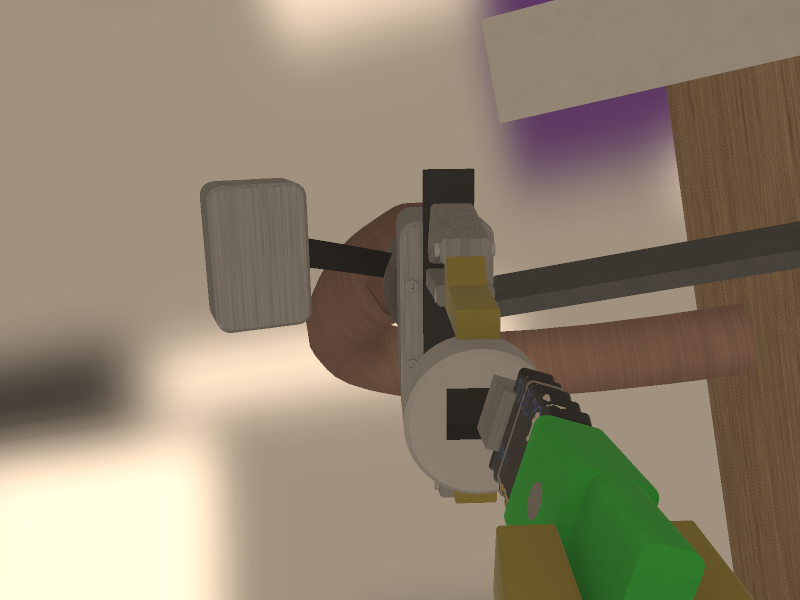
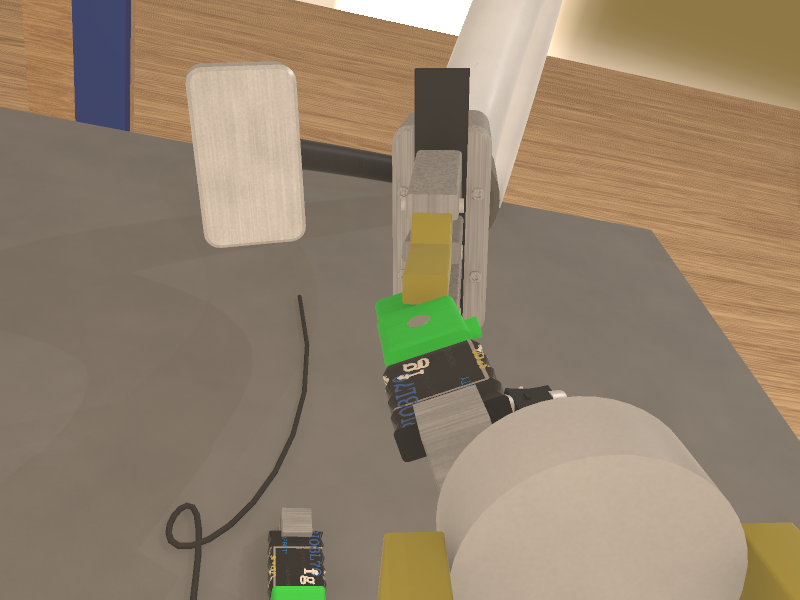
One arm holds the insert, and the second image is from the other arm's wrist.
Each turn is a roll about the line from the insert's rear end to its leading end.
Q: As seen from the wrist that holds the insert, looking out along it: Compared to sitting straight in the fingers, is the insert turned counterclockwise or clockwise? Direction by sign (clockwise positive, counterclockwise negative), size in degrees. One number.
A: 17

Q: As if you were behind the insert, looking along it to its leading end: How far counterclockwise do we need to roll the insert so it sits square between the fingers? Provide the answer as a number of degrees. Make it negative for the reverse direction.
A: 17

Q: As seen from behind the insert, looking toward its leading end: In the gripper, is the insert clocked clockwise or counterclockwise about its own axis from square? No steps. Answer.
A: clockwise

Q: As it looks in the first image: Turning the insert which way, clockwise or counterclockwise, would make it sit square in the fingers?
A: counterclockwise
